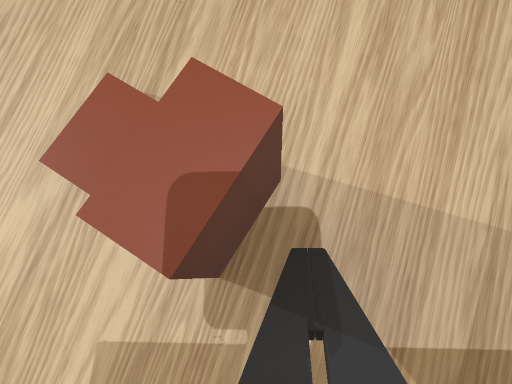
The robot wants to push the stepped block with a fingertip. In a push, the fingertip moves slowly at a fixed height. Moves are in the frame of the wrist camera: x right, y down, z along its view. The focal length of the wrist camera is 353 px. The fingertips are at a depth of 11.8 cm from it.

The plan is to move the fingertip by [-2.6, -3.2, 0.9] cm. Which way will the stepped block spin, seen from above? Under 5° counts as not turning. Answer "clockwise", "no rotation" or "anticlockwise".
anticlockwise

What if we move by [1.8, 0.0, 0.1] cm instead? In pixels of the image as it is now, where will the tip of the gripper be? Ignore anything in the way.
[361, 252]
